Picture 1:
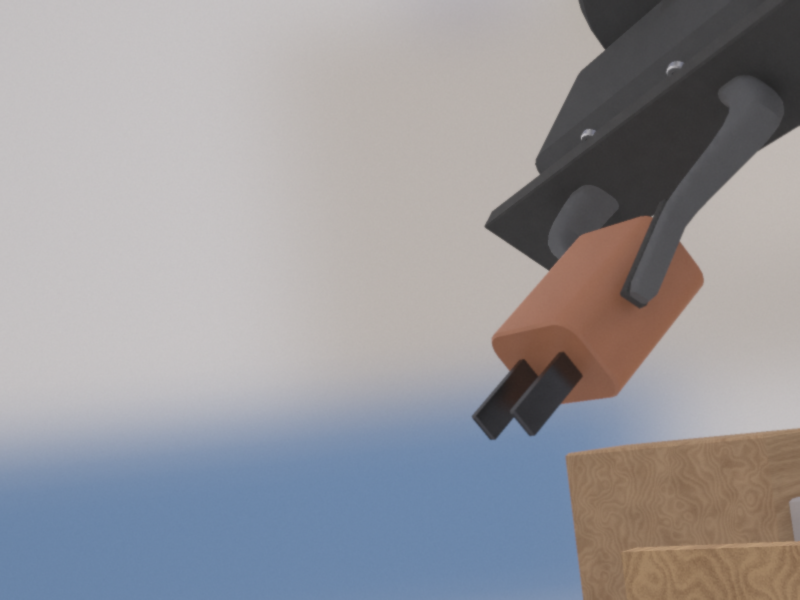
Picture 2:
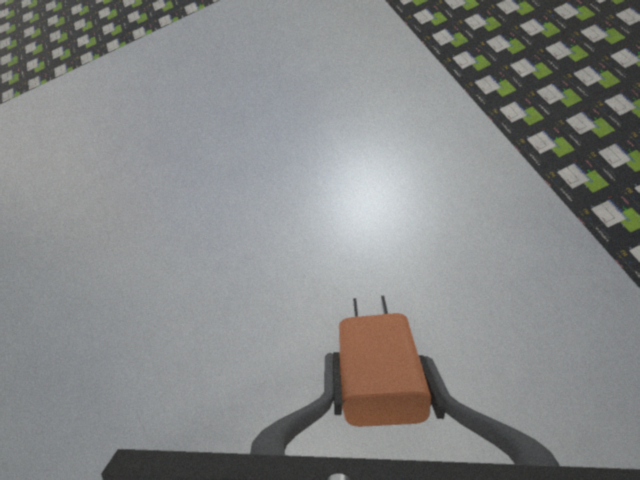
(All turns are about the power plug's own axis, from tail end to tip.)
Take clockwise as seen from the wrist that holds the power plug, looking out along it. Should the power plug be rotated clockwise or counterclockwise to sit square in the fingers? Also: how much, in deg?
10 degrees clockwise

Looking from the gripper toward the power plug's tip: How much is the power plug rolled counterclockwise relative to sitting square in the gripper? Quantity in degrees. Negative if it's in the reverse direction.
10
